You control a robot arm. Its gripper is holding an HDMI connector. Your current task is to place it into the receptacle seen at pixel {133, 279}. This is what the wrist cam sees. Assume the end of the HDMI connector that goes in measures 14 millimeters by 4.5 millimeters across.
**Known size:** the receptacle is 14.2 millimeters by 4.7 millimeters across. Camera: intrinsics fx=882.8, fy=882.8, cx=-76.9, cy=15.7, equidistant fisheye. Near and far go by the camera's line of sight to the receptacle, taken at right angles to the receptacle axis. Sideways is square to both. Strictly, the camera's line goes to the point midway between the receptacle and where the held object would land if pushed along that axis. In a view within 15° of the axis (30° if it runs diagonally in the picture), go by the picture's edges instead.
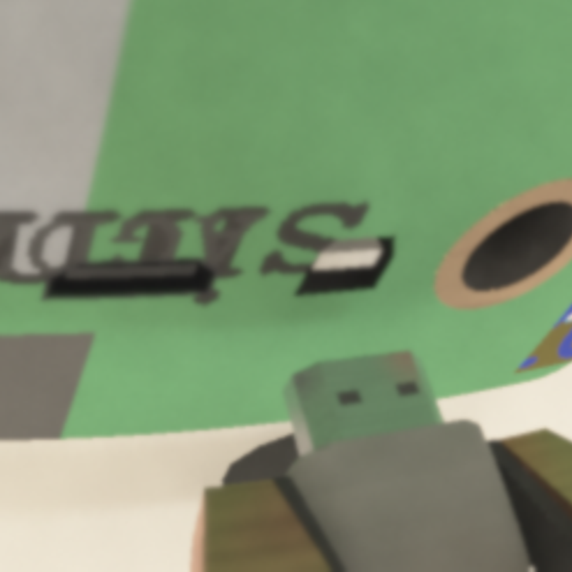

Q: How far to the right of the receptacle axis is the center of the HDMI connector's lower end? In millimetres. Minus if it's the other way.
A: +17
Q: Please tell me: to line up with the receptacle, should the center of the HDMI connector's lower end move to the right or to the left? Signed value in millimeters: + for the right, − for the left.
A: -17
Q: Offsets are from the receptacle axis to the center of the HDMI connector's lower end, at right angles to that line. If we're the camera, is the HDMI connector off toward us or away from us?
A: away from us
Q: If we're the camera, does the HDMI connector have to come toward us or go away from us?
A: toward us
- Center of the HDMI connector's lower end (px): [355, 367]
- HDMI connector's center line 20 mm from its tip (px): [417, 561]
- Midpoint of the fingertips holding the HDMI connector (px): [382, 480]
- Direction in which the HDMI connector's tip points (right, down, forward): [0.00, -0.59, 0.81]
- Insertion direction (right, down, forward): [0.00, -0.60, 0.80]
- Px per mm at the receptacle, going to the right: 12.0
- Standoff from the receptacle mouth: 6 mm
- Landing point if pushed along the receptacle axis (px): [338, 317]
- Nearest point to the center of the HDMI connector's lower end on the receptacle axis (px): [144, 337]
